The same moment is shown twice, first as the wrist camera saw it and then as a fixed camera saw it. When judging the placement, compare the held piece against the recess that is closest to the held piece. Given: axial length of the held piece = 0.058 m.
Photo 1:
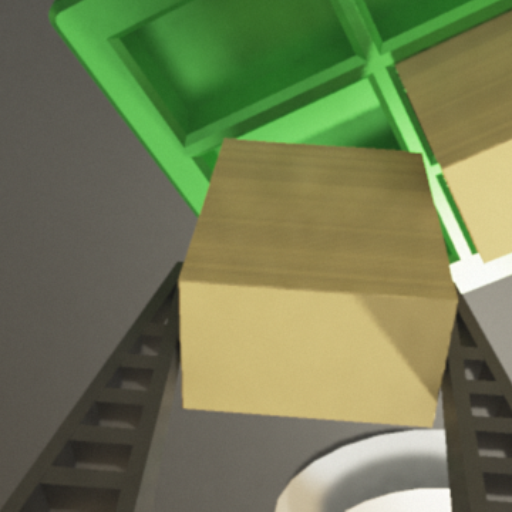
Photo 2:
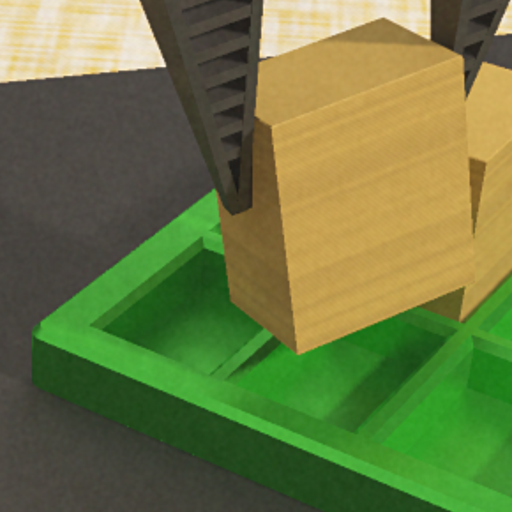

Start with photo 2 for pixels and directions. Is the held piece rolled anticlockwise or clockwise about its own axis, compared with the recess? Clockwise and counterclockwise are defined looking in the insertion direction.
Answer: Clockwise
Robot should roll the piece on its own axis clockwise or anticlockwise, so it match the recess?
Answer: anticlockwise
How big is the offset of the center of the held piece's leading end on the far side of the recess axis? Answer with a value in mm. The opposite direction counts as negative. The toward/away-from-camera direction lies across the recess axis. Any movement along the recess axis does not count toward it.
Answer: 1.4
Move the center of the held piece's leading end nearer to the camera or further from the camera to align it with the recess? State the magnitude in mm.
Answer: Nearer, 1.4 mm
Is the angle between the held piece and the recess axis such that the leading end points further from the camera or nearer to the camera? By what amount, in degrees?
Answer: Nearer, 1°
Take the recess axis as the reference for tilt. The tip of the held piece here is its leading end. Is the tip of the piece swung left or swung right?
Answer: It's swung right.
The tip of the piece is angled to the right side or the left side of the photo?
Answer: It is angled to the right side.
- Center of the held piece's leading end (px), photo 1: (318, 199)
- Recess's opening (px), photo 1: (308, 164)
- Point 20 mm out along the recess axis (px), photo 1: (316, 210)
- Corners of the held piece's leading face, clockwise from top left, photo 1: (224, 137), (422, 151), (406, 256), (223, 242)
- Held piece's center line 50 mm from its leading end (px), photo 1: (313, 330)
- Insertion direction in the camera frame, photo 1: [-0.09, -0.58, 0.81]
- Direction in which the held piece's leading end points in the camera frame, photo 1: [0.05, -0.47, 0.88]
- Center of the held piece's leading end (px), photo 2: (351, 292)
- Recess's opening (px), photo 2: (343, 354)
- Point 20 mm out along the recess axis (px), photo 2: (352, 284)
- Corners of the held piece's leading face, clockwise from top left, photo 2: (231, 302), (400, 234), (475, 282), (297, 356)
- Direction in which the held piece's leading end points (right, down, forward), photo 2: [0.18, 0.82, 0.54]
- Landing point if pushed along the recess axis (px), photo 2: (343, 351)
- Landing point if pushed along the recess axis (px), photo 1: (311, 161)
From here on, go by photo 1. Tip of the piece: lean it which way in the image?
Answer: Left
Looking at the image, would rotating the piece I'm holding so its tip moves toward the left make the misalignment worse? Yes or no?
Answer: No
